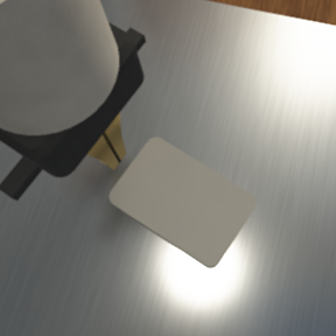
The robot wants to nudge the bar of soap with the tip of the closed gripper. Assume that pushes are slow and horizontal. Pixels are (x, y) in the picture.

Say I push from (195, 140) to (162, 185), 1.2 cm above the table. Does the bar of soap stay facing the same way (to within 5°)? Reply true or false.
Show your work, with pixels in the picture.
In the picture, it goes mostly down.
The center of mass is at (183, 203).
The push's line passes left of the center of mass.
Pushing down, left of the center of mass, turns it counterclockwise.
Answer: false
